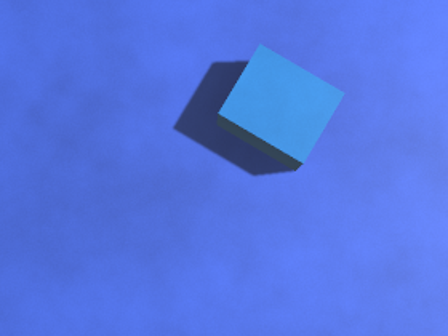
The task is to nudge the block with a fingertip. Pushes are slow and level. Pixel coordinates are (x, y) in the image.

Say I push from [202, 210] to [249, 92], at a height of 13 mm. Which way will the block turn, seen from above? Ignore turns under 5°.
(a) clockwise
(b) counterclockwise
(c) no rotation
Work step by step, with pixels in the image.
In the image, it goes mostly up.
The center of mass is at [278, 109].
The push's line passes left of the center of mass.
Pushing up, left of the center of mass, turns it clockwise.
Answer: a
